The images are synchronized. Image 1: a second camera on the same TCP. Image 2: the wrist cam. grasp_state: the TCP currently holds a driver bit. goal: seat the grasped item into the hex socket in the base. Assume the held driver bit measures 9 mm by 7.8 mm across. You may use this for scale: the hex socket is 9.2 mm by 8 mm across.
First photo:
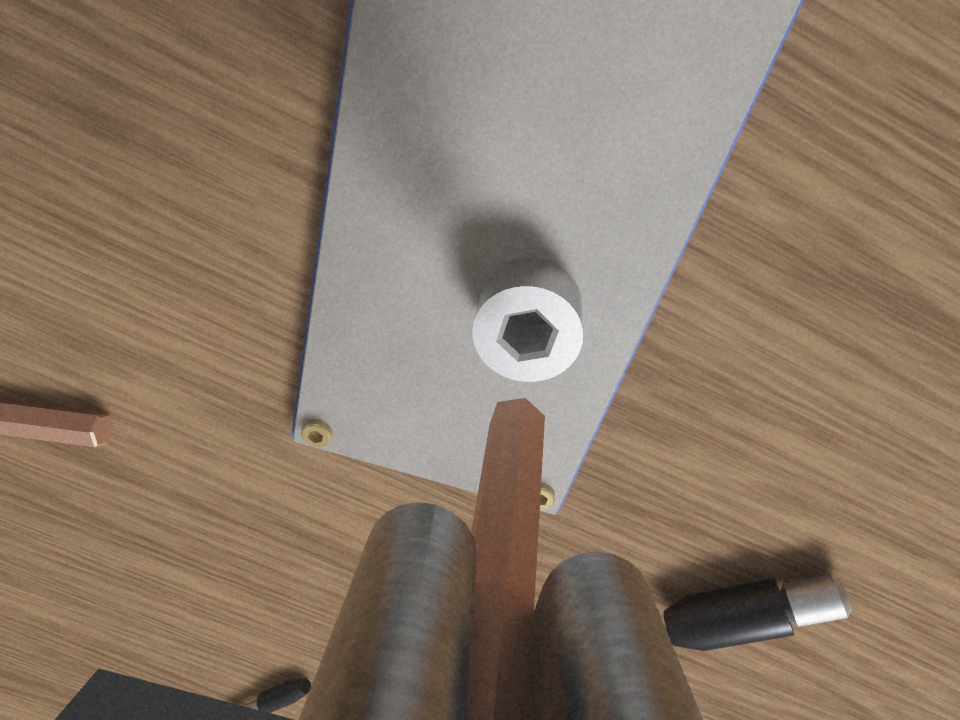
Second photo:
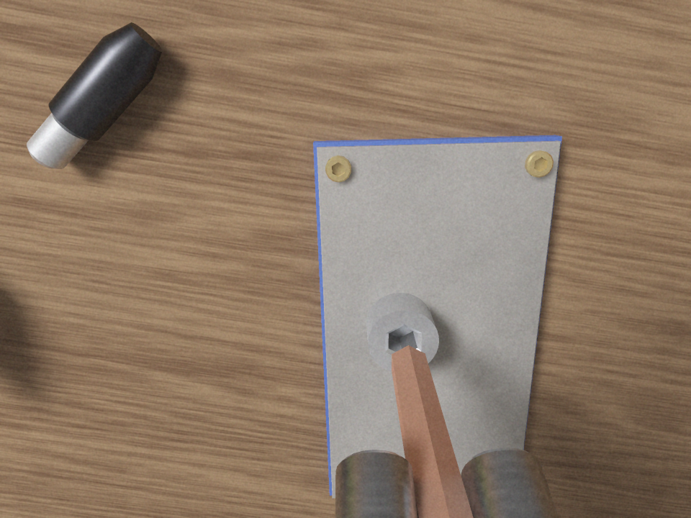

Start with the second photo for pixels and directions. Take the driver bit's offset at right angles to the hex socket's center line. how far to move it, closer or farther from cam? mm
farther, 5 mm

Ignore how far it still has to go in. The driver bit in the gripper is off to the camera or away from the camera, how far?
To the camera, 5 mm.

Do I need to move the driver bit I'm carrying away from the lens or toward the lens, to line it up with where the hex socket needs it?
I need to move it away from the lens.
